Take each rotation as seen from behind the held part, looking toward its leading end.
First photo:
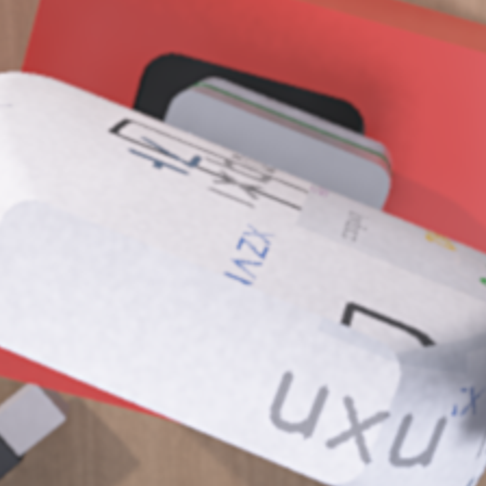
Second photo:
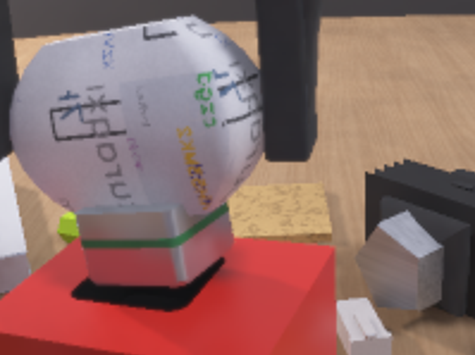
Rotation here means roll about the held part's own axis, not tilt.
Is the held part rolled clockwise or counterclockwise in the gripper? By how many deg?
Clockwise, 14°
